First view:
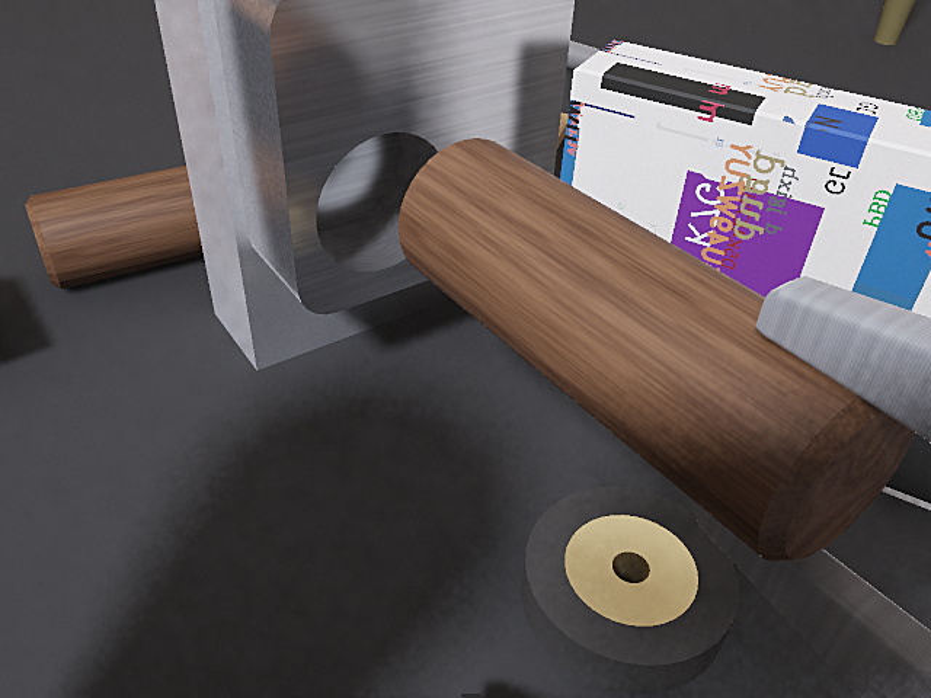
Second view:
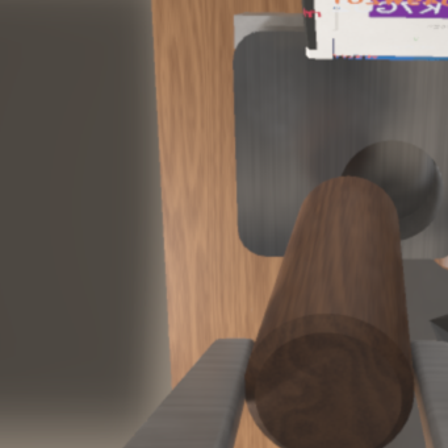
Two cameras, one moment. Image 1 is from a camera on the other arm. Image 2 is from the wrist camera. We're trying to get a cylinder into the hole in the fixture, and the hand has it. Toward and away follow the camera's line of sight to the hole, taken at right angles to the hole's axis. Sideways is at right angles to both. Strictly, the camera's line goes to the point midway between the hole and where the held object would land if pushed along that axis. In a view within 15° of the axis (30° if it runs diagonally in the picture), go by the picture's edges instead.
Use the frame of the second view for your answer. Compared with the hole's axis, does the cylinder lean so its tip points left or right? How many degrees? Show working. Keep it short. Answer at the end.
Tip at (348, 222)
50 mm back along its center line: (338, 308)
If it were straight, that would be at (352, 308)
The difference has a component of 13.8 px left
At about 5.3 px/mm, that's 13.8 / 5.3 = 2.6 mm
Its rear end leans asin(2.6 / 50) = 3° that way, so its tip points right
=> Right, 3 deg
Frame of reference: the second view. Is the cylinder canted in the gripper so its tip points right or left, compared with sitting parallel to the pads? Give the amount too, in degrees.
Right, 3 deg
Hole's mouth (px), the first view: (384, 205)
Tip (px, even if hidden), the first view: (455, 206)
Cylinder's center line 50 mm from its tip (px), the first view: (661, 350)
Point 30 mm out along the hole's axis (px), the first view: (468, 277)
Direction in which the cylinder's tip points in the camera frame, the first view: [-0.56, -0.51, 0.65]
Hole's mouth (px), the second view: (391, 192)
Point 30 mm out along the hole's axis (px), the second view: (399, 226)
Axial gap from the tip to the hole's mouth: 26.1 mm
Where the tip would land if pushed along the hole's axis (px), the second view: (347, 193)
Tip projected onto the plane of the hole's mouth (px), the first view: (380, 147)
